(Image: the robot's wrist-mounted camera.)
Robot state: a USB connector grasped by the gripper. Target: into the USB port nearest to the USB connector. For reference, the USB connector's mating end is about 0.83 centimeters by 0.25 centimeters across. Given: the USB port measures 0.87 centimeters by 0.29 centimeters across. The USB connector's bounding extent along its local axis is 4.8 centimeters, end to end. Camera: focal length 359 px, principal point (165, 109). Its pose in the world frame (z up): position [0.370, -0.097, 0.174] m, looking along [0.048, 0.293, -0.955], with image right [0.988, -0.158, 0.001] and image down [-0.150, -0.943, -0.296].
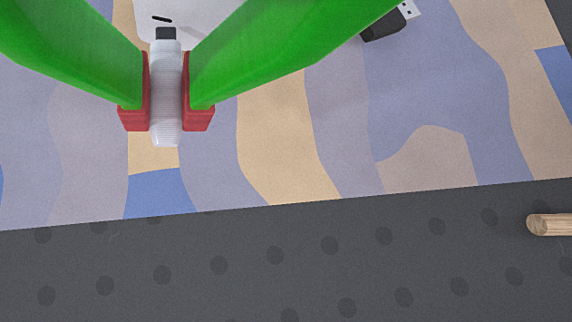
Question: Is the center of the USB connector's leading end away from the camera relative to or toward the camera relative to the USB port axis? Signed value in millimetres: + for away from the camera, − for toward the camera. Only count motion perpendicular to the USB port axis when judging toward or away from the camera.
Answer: -1.7
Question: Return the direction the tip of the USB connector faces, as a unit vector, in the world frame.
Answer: [0.16, 0.99, 0.01]
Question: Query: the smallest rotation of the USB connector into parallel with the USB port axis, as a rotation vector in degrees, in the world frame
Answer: [-1, 0, -13]
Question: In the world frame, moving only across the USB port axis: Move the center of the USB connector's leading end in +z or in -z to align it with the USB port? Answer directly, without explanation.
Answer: -z
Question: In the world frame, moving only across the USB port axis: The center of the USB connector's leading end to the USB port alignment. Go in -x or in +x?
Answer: -x
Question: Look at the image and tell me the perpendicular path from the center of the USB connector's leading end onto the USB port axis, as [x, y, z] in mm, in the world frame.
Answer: [-2.4, 1.0, -1.4]
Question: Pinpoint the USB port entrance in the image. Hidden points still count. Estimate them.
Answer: (161, 19)
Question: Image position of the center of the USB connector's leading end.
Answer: (165, 27)
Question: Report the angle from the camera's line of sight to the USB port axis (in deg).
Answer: 60°
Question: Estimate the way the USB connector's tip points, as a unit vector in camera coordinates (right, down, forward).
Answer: [0.00, -0.96, 0.29]
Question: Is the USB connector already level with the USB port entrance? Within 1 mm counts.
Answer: No
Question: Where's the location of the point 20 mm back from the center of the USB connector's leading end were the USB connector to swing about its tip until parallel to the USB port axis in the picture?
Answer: (154, 72)
